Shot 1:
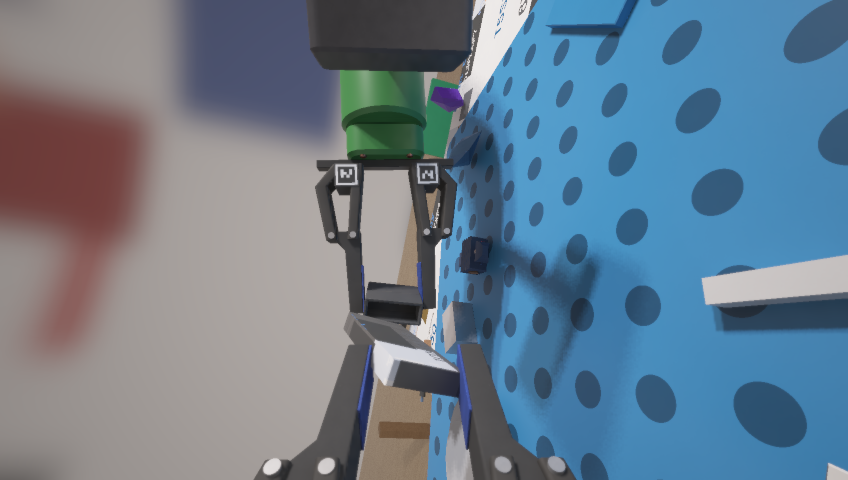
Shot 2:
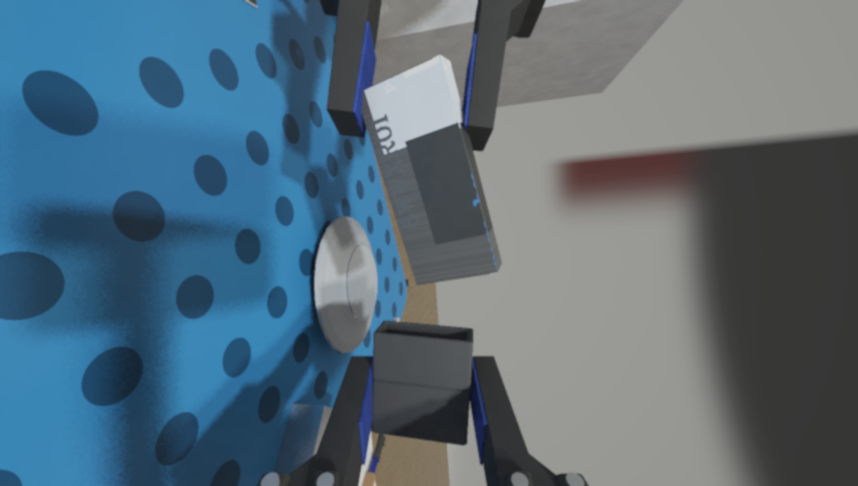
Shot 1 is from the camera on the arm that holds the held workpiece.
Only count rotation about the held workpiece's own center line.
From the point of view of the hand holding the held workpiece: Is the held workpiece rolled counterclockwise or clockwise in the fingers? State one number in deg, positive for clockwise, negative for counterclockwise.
20
